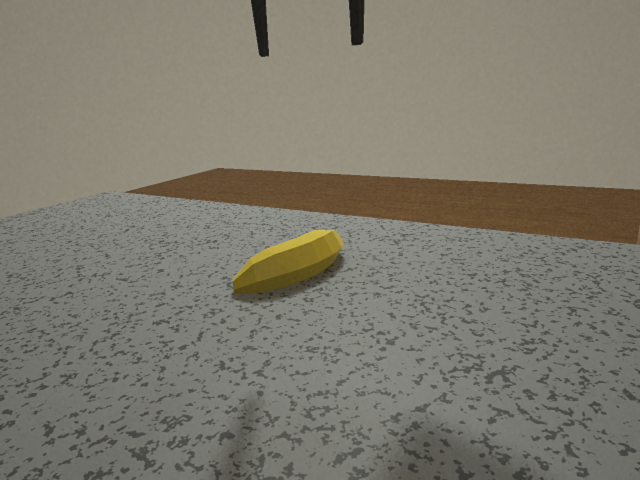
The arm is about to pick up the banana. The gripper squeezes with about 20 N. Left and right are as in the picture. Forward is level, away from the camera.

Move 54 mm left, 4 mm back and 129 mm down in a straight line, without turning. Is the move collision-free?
Yes.
